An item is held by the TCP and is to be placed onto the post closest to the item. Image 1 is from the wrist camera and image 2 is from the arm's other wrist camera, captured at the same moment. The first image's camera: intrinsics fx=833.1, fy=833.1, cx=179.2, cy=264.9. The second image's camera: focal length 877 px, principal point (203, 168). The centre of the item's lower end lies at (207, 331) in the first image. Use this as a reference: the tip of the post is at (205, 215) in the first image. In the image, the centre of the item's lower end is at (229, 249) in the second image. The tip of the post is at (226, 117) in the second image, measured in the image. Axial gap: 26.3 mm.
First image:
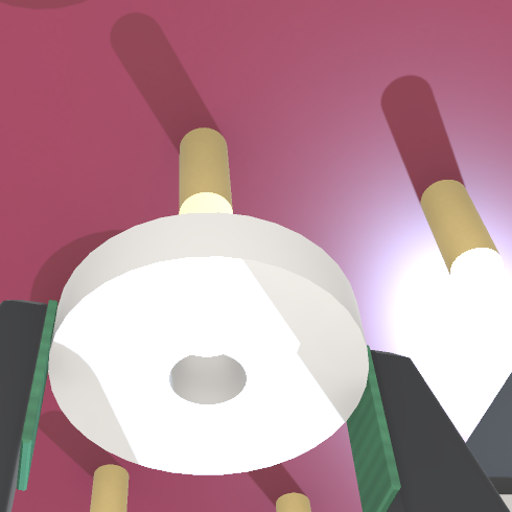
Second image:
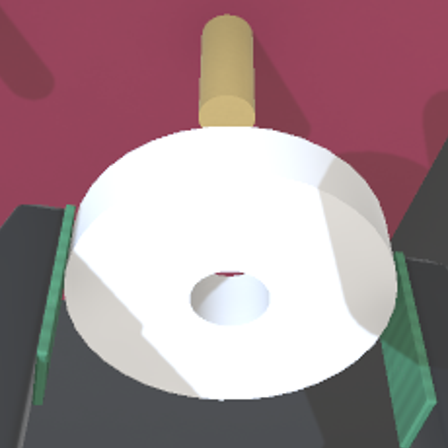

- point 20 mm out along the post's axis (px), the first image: (209, 297)
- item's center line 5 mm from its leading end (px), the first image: (207, 359)
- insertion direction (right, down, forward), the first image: [0.00, -0.60, 0.80]
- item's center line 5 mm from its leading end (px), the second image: (229, 279)
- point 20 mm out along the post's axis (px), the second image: (226, 216)
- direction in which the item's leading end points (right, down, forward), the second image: [0.01, -0.63, 0.77]
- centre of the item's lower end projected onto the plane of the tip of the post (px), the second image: (229, 114)
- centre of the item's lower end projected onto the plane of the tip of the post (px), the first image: (203, 218)

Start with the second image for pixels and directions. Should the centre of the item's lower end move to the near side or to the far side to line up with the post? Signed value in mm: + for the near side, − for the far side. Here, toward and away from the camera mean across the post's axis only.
-0.5

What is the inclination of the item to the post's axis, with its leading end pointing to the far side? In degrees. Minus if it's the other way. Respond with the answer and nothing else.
3

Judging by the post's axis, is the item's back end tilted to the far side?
no

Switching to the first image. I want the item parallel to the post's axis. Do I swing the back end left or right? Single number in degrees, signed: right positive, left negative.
1
